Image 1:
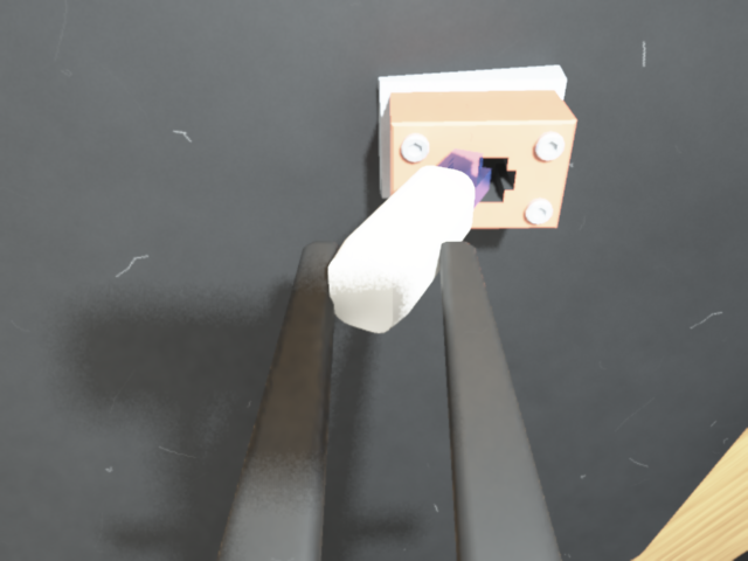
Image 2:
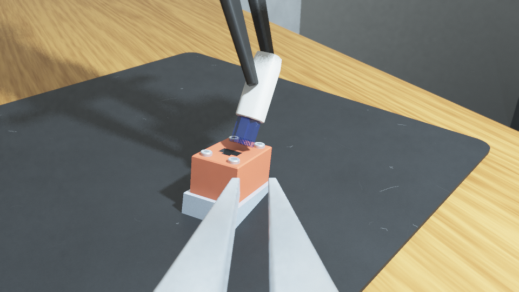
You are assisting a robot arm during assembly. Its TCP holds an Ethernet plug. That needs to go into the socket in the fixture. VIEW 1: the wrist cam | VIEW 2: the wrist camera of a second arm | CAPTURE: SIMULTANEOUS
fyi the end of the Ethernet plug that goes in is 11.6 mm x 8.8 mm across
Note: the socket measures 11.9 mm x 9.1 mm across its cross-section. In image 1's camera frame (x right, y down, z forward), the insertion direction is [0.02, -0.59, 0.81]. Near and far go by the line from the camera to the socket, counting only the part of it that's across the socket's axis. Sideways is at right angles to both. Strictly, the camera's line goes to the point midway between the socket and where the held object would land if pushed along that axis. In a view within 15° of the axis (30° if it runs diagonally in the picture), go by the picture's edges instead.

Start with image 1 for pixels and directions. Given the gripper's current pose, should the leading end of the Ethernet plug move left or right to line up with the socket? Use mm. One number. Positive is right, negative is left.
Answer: 5
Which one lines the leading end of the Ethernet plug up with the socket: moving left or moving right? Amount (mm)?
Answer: right, 5 mm
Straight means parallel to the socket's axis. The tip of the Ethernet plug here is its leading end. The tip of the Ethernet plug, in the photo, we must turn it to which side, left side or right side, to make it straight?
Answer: left
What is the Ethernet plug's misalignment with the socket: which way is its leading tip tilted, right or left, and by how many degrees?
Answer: Right, 23 degrees
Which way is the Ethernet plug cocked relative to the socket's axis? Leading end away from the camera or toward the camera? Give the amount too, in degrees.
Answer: away, 10 degrees
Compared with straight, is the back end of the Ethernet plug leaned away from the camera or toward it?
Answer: Toward the camera
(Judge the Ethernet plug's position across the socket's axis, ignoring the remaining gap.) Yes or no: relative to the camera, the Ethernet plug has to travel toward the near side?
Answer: No
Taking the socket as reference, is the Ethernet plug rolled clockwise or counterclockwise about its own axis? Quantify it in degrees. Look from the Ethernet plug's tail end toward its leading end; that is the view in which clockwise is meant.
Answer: 0 degrees
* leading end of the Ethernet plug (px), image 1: [467, 174]
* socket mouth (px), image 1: [491, 180]
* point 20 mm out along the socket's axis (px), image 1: [505, 223]
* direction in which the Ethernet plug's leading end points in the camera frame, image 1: [0.45, -0.51, 0.73]
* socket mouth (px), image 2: [230, 152]
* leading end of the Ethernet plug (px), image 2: [241, 144]
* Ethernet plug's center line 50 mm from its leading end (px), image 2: [268, 59]
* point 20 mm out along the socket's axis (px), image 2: [233, 117]
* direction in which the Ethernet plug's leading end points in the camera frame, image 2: [-0.29, 0.95, -0.06]
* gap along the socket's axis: 3 mm
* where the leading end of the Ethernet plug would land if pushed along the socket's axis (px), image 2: [241, 150]
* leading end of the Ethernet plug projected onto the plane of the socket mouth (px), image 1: [465, 168]
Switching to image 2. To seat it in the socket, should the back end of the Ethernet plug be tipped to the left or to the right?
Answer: left
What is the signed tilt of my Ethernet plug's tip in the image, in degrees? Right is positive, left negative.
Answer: -13°
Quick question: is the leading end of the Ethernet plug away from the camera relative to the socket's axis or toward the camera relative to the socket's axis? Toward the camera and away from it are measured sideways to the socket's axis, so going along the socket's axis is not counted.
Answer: away
